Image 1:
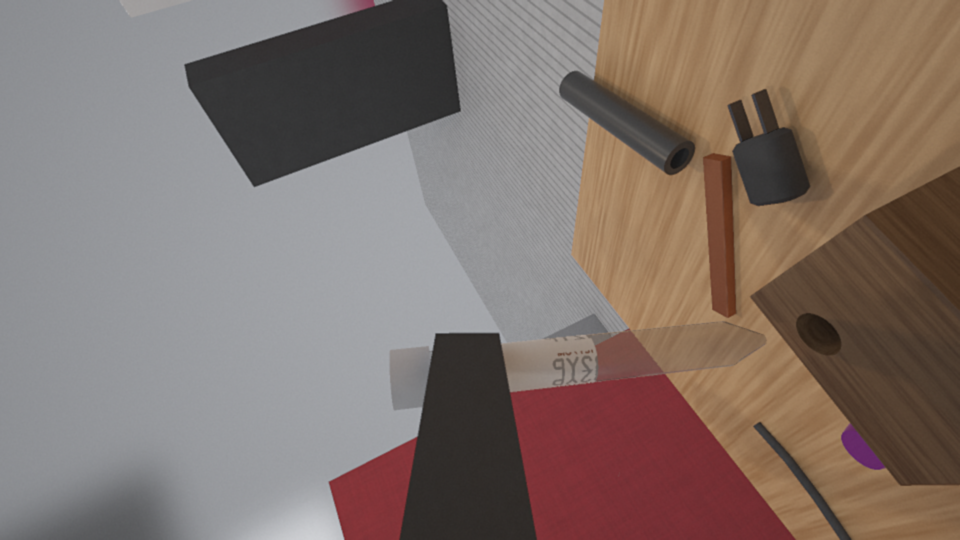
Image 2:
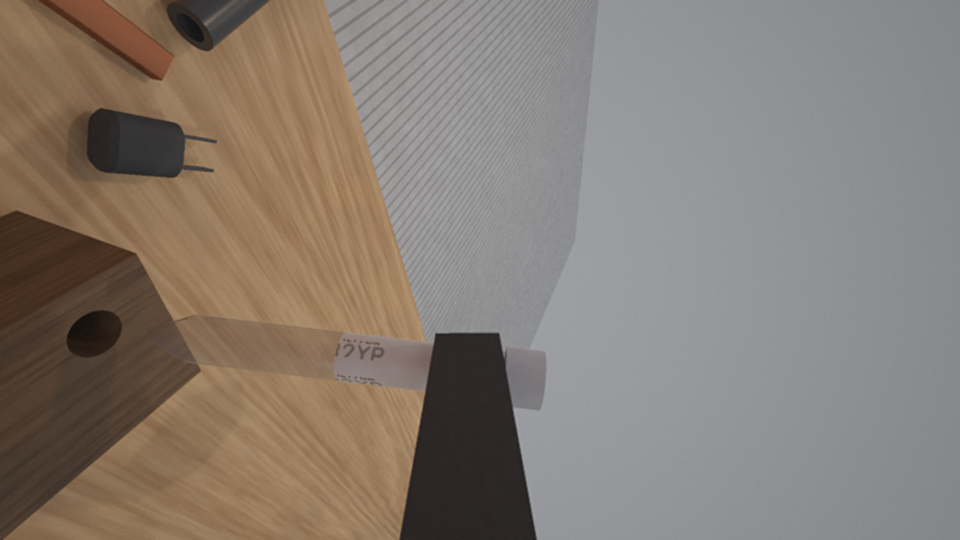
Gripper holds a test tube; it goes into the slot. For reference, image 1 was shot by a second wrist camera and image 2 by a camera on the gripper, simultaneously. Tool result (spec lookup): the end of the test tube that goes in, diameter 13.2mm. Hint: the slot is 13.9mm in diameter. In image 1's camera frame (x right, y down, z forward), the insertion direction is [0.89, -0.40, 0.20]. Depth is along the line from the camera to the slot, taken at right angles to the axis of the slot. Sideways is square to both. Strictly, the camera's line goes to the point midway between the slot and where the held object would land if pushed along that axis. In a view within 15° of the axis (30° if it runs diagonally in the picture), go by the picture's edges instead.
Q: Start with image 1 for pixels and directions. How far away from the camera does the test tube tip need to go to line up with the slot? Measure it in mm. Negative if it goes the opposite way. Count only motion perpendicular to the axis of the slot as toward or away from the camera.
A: -1
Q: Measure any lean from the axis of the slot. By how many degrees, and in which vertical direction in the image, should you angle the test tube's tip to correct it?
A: 19° up
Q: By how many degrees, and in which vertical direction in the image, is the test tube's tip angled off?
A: 19° down
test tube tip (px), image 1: [762, 339]
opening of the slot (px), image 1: [817, 334]
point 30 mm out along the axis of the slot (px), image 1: [738, 379]
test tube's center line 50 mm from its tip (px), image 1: [602, 356]
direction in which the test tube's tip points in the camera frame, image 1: [0.99, -0.08, 0.13]
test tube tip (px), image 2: [150, 333]
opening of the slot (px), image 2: [95, 333]
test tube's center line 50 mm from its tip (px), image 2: [327, 354]
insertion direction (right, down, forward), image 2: [-0.91, -0.25, 0.32]
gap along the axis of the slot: 15 mm
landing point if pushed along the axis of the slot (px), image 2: [114, 317]
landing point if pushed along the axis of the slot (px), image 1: [801, 318]
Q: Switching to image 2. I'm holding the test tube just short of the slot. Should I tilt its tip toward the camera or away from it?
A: Away from the camera.
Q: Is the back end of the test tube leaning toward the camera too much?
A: No
